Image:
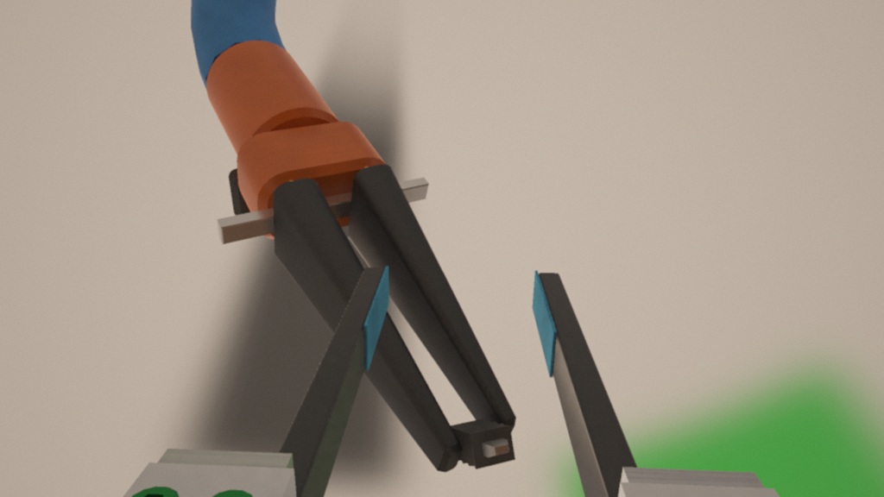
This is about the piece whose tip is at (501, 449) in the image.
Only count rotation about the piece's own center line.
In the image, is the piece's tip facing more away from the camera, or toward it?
Toward
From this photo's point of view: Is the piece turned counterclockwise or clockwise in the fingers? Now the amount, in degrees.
10 deg clockwise
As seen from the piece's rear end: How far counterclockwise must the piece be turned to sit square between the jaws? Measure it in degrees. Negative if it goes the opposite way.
-10
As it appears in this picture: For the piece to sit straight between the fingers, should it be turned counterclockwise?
Yes
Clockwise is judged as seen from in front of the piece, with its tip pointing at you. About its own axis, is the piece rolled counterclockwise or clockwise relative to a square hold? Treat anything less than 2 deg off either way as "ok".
Clockwise
